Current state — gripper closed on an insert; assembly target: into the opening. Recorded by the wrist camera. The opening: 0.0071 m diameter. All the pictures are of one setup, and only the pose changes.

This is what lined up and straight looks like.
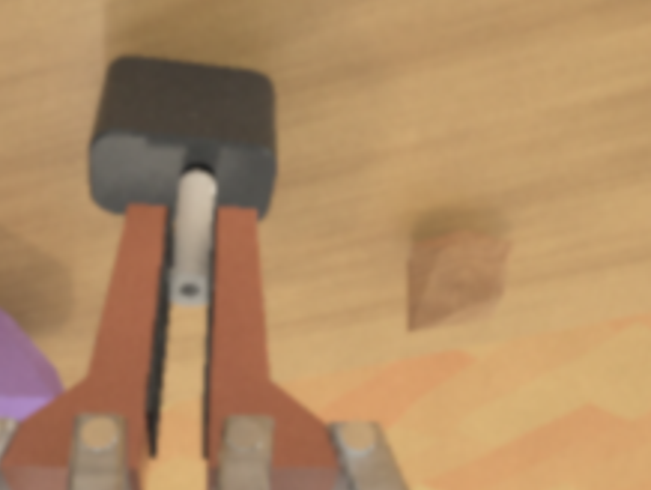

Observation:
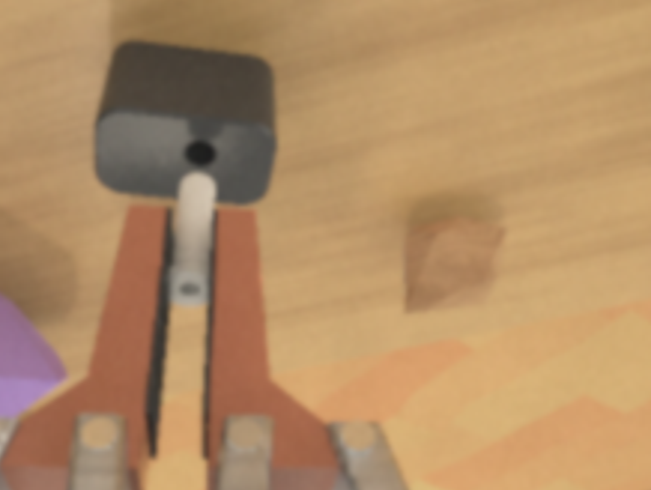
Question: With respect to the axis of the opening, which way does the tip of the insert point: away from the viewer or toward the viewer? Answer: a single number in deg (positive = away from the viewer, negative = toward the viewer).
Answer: 0
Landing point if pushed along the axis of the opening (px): [200, 154]
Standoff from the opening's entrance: 10 mm

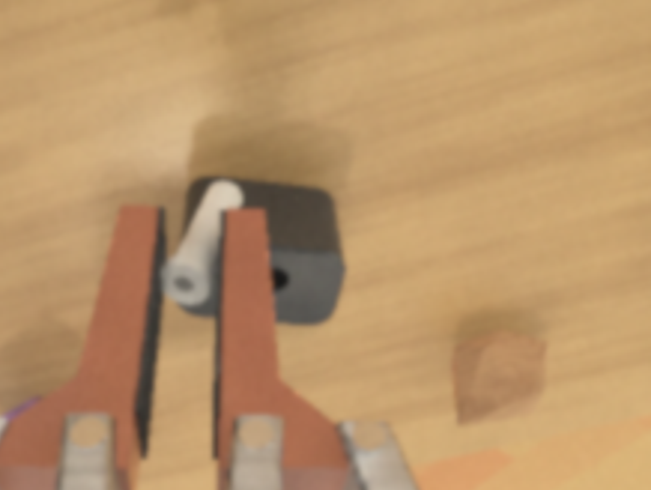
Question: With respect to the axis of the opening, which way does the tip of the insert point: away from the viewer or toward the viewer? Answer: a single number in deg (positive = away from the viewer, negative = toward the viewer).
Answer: -1
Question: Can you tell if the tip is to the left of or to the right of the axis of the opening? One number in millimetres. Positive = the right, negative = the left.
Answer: -10
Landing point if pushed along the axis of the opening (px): [225, 186]
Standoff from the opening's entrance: 3 mm

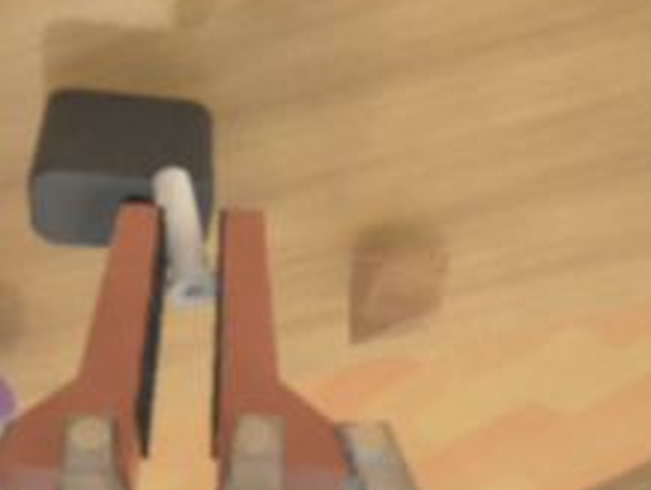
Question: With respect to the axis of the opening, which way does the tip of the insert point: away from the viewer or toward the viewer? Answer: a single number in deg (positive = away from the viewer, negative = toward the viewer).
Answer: -2
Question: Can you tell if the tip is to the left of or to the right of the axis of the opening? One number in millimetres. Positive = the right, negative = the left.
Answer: +7
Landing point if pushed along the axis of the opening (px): [171, 172]
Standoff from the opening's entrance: 3 mm

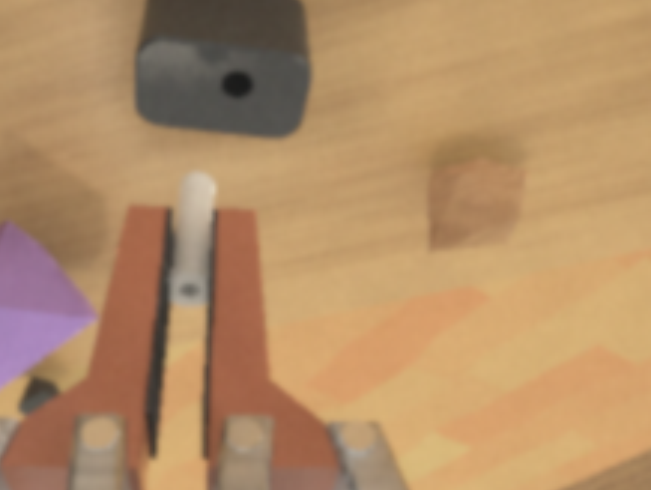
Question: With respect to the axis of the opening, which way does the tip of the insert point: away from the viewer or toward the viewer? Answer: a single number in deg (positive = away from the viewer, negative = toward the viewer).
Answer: 0
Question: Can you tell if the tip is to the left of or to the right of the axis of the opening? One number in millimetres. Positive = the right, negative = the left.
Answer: -7
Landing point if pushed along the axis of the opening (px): [202, 111]
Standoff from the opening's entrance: 24 mm

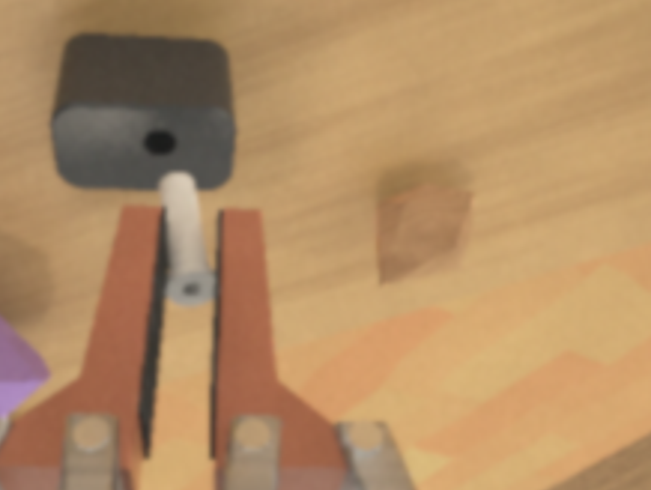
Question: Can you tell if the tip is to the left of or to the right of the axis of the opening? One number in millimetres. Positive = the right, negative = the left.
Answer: +3
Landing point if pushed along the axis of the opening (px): [176, 147]
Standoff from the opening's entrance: 12 mm

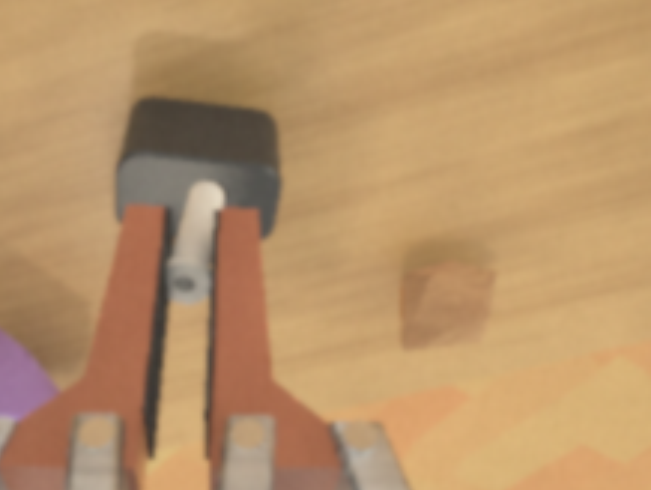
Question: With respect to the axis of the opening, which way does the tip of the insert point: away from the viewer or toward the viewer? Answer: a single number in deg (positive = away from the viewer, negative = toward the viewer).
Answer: 0
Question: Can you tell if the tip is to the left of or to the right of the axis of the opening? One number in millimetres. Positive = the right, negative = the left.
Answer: -1
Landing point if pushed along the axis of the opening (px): [210, 150]
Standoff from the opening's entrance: 17 mm

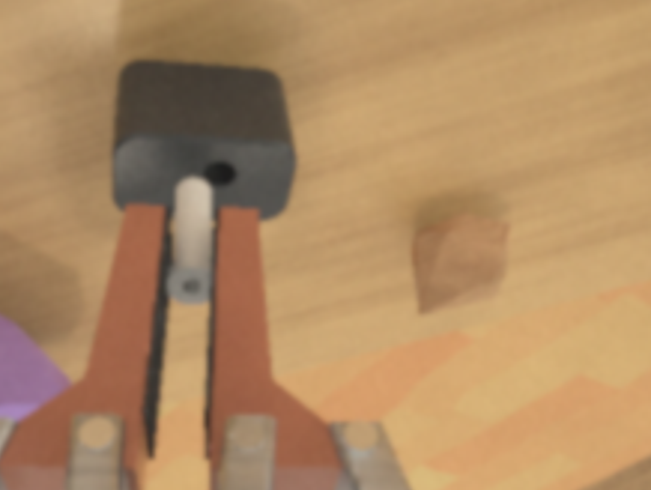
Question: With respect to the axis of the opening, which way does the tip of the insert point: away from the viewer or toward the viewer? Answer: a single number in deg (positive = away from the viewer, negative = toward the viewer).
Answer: +6
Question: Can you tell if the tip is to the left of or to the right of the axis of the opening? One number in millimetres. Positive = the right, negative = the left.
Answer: -6
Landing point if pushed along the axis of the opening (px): [192, 174]
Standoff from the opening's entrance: 5 mm
